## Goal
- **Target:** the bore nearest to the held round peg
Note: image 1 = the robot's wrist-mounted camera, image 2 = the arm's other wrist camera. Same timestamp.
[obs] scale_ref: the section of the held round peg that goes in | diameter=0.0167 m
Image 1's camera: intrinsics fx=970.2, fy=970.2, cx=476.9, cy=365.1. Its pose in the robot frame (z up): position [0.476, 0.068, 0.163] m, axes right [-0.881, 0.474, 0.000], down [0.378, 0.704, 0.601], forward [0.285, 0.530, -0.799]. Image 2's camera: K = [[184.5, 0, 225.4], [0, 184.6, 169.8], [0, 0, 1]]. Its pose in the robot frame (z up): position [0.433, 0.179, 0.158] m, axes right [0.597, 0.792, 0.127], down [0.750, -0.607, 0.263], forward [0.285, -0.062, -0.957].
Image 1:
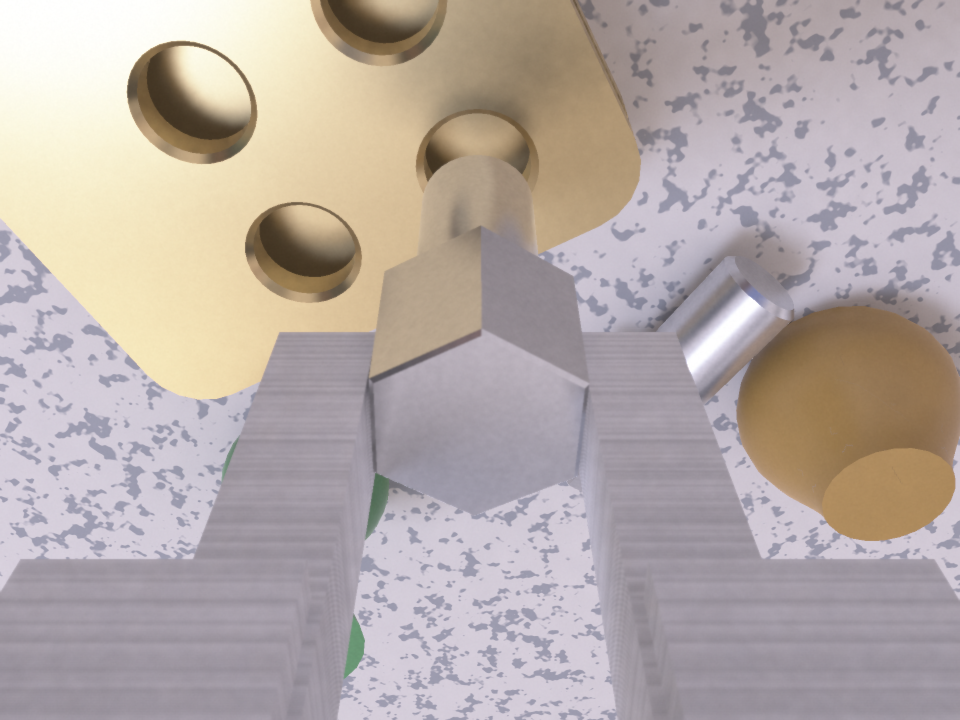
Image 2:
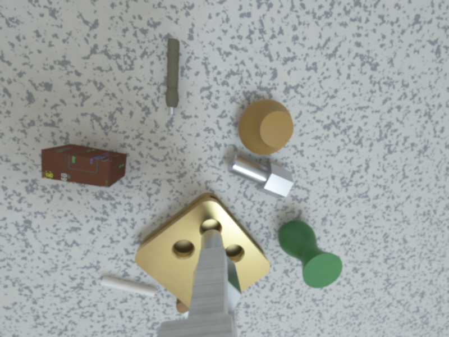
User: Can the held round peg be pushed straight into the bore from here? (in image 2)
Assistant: Yes. It's lined up and straight, so slide it straight in.
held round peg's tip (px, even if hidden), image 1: (477,202)
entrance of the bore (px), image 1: (477,168)
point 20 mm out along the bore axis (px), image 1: (477,228)
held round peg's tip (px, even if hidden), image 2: (211,237)
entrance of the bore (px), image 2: (210,229)
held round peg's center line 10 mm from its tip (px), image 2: (212,246)
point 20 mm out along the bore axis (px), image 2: (212,244)
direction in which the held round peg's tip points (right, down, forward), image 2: [-0.13, -0.26, 0.96]
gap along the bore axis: 11.9 mm
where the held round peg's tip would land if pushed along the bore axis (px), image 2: (210,229)
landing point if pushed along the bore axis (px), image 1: (477,168)
